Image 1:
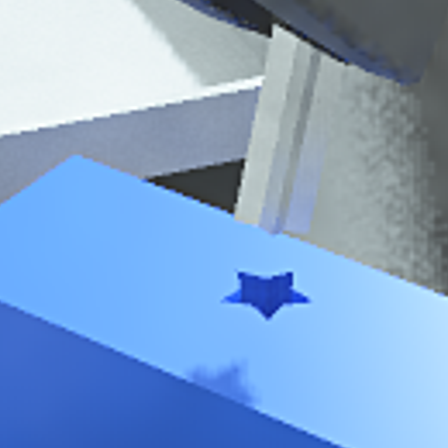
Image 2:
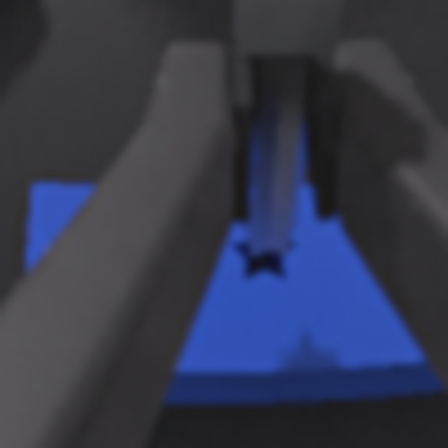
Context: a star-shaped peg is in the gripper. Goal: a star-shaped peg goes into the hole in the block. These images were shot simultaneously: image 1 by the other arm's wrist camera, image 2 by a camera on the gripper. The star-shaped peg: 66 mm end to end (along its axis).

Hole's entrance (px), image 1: (266, 292)
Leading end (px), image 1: (270, 223)
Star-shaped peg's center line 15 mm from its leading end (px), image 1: (296, 97)
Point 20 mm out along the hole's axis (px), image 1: (272, 144)
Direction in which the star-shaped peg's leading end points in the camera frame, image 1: [-0.18, 0.93, 0.33]
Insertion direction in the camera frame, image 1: [0.00, 0.83, 0.55]
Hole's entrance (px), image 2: (264, 253)
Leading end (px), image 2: (268, 235)
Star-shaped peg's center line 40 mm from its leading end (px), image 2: (281, 56)
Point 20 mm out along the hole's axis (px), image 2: (271, 214)
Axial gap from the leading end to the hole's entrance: 10 mm
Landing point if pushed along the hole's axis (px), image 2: (264, 253)
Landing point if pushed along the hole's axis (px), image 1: (267, 293)

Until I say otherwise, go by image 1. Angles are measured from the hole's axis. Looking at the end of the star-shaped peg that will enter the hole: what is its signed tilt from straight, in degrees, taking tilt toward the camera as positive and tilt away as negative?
14.4°

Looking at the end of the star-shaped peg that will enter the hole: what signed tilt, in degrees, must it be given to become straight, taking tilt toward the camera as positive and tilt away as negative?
-14.4°

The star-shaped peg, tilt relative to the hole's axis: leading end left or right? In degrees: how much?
Left, 9.3°

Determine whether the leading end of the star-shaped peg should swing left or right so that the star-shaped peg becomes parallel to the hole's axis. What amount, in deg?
Right, 9.3°
